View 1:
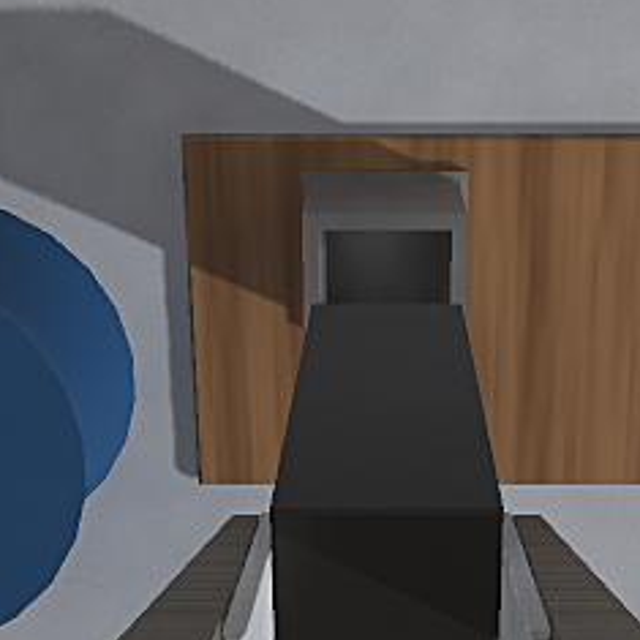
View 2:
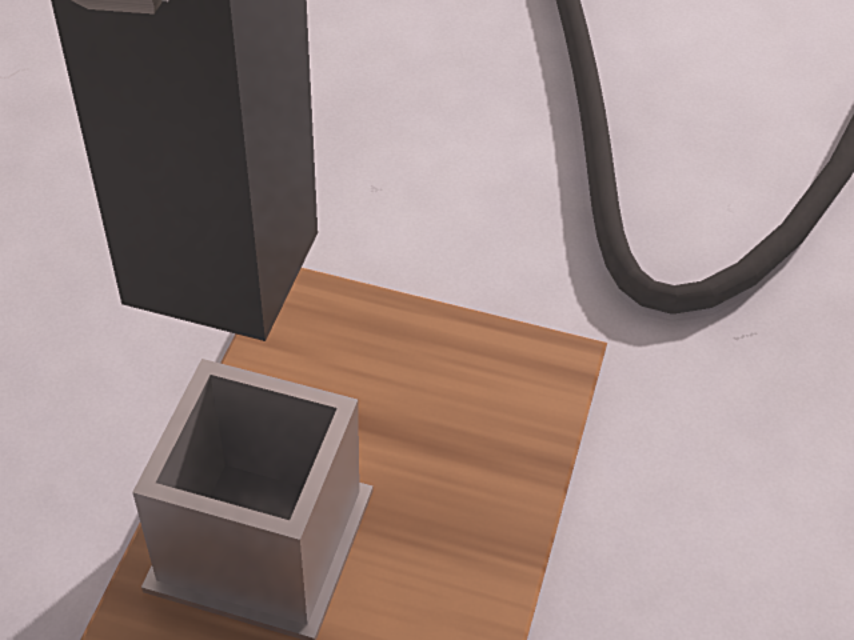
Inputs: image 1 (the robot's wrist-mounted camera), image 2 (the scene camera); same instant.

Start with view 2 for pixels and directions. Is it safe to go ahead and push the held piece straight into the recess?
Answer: Yes. It's lined up and straight, so guide it straight in.
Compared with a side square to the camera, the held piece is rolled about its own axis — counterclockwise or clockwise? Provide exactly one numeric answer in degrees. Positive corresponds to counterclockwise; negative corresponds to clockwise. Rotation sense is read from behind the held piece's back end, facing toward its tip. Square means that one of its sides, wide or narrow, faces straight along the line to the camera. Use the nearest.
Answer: -28
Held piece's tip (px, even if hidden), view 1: [386, 373]
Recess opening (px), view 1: [385, 294]
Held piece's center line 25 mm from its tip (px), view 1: [386, 440]
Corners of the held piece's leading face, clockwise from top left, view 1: [315, 305], [458, 305], [455, 437], [317, 437]
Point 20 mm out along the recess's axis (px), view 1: [384, 328]
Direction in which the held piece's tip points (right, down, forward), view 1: [0.00, -0.31, 0.95]
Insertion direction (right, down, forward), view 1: [0.00, -0.31, 0.95]
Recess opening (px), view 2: [248, 444]
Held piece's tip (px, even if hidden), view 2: [222, 270]
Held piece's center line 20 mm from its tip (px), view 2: [208, 167]
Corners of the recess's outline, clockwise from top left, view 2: [210, 374], [337, 407], [289, 520], [155, 482]
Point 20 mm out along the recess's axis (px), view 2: [238, 372]
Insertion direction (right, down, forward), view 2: [-0.02, 0.63, 0.78]
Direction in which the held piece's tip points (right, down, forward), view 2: [-0.02, 0.63, 0.78]
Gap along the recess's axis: 43 mm
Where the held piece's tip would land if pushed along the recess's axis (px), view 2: [245, 442]
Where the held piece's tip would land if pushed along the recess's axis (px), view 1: [386, 291]
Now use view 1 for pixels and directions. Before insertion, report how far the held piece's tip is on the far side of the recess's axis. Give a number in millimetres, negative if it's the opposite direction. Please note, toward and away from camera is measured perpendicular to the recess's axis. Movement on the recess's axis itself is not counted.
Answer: -1
